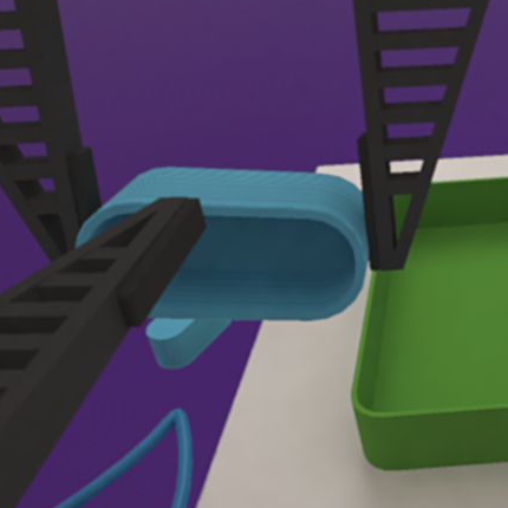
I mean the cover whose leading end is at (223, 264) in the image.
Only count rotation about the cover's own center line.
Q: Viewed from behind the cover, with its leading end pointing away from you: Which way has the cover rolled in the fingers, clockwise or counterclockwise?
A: Counterclockwise
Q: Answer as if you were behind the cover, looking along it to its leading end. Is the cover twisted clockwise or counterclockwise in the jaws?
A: Counterclockwise
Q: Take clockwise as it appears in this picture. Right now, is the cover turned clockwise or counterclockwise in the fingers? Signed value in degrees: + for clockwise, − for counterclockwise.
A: 7
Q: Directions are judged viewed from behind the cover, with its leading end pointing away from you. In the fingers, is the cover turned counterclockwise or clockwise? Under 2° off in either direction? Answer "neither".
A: Counterclockwise
